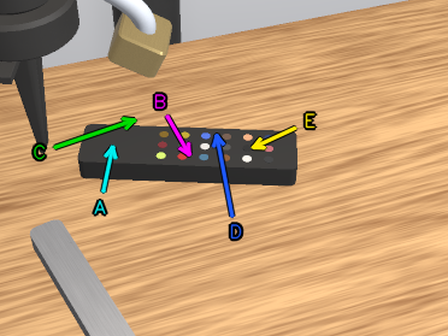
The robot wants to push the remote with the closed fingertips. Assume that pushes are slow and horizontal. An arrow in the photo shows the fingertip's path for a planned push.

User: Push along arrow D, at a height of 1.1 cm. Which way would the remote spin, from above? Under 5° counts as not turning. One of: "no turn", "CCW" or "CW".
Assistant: CCW
